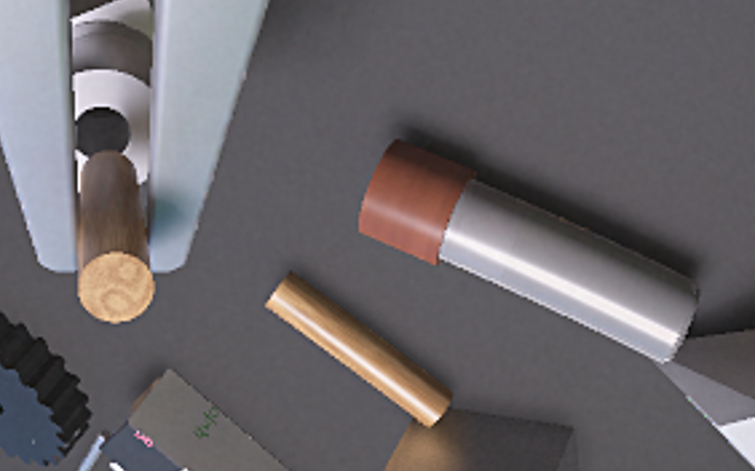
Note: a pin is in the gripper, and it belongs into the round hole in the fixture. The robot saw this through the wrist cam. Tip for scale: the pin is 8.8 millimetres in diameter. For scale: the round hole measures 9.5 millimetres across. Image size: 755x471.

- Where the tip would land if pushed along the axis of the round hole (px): (108, 153)
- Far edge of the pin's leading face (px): (109, 204)
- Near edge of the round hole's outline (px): (100, 106)
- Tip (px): (108, 177)
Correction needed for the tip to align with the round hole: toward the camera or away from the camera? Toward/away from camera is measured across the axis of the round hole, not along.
Toward
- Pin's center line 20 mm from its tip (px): (111, 222)
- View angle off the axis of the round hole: 23°
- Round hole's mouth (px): (101, 133)
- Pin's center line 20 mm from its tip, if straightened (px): (110, 240)
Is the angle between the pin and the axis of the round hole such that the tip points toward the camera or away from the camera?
Away
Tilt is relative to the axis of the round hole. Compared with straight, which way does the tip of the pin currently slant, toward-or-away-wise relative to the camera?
Away from the camera
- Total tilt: 7°
